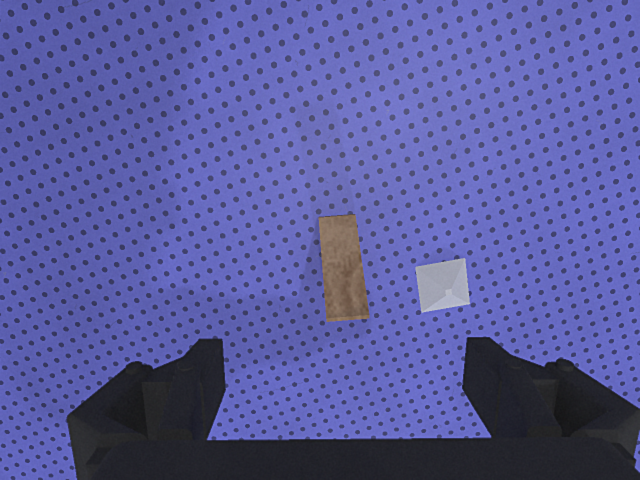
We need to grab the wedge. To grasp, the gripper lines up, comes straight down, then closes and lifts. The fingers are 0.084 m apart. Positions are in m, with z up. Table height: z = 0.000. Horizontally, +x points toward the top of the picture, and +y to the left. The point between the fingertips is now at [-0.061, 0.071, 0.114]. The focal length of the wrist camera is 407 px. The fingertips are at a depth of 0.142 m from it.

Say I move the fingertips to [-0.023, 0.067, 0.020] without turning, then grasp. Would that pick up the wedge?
No.
